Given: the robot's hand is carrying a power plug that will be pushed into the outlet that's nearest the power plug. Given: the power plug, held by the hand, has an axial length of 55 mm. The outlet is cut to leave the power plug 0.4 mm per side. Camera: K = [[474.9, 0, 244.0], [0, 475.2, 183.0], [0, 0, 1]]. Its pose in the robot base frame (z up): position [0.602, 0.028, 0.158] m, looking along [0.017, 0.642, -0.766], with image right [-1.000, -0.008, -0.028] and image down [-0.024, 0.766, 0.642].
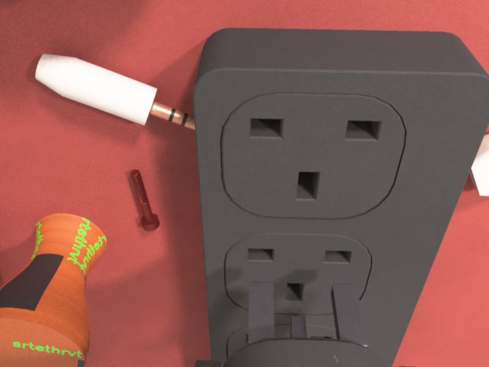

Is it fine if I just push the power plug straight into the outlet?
Yes. It's lined up and straight, so slide it straight in.

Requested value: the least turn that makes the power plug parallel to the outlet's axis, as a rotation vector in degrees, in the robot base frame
[0, 0, 0]

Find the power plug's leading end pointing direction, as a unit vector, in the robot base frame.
[0.00, 0.00, -1.00]

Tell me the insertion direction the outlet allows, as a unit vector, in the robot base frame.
[0.00, 0.00, -1.00]

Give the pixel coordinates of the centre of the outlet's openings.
(296, 277)

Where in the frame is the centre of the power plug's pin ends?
(299, 307)

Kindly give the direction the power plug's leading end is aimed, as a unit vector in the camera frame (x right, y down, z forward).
[0.03, -0.64, 0.77]

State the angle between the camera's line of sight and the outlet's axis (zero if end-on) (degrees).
51.2

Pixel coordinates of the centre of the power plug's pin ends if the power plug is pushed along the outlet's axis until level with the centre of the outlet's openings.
(297, 276)

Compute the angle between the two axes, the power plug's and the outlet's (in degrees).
0.0
